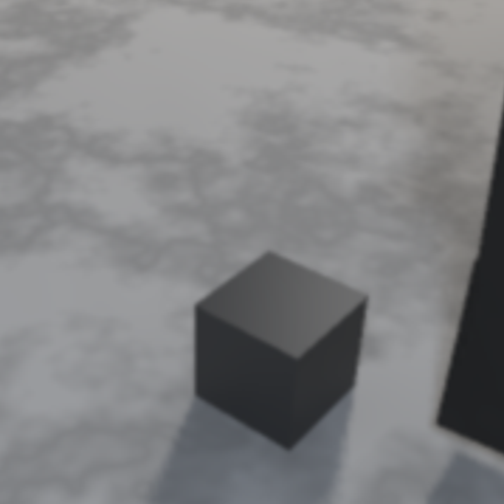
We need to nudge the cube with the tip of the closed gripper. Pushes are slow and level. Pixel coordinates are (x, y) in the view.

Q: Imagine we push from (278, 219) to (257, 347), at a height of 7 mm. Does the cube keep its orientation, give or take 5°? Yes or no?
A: No
